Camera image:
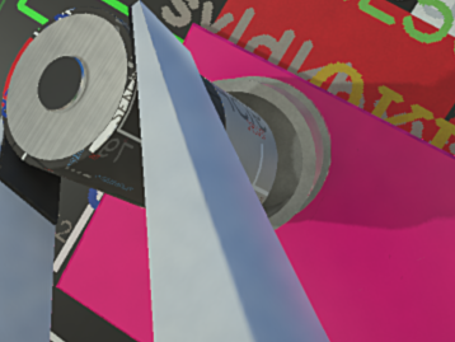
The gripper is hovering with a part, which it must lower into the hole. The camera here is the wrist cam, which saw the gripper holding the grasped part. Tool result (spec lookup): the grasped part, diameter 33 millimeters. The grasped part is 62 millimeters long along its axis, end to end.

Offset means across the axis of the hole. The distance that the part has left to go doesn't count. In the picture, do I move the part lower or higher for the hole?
Move it higher in the picture.

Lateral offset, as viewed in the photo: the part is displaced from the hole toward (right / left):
Left

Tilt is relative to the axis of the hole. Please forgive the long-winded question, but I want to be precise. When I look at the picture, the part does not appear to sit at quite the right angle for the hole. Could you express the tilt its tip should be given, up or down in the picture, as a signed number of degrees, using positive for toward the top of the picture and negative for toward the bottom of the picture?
+18°

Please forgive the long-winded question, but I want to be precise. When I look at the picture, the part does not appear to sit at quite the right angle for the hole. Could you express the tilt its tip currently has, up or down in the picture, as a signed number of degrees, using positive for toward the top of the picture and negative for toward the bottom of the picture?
-18°

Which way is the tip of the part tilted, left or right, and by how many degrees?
Right, 19 degrees

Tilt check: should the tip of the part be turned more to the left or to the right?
left
